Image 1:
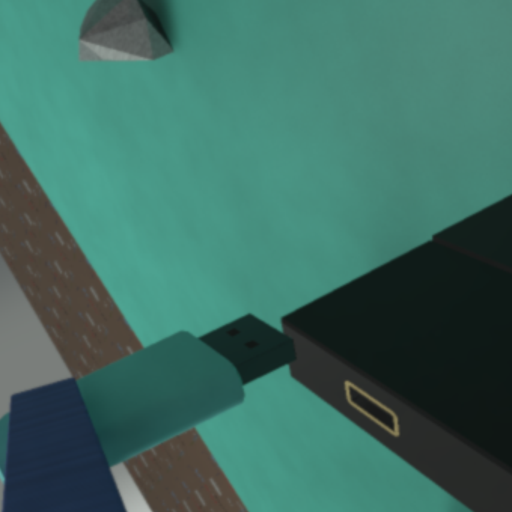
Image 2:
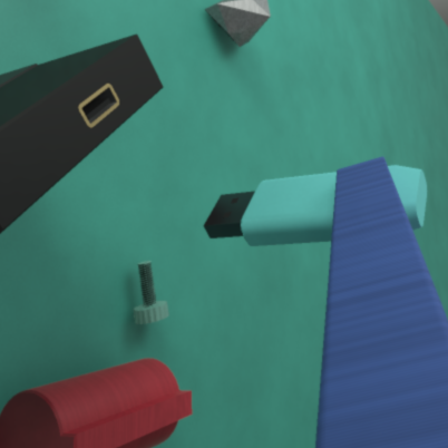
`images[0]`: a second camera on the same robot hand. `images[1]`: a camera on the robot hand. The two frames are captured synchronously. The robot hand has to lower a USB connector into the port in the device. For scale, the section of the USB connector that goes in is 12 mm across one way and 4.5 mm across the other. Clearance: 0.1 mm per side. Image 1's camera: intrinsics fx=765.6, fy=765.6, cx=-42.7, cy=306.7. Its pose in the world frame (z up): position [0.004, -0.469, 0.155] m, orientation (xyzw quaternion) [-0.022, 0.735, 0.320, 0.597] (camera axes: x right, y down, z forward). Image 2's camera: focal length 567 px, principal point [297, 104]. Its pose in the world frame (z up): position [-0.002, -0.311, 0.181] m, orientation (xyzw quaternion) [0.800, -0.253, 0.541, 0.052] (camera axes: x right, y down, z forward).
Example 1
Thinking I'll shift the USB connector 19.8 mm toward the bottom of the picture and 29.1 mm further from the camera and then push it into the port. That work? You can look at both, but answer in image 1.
Not yet. Turn the USB connector 4° clockwise, as seen from its rear end. Then make that move, and slide it straight in.
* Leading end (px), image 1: [273, 335]
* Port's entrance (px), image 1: [371, 407]
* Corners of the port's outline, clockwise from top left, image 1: [348, 384], [393, 415], [395, 432], [350, 400]
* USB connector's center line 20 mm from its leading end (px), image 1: [171, 383]
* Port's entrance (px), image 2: [99, 104]
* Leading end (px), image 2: [215, 216]
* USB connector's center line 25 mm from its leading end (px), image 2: [304, 208]
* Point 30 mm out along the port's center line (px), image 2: [195, 80]
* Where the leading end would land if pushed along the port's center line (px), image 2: [148, 224]
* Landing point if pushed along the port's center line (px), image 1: [378, 280]
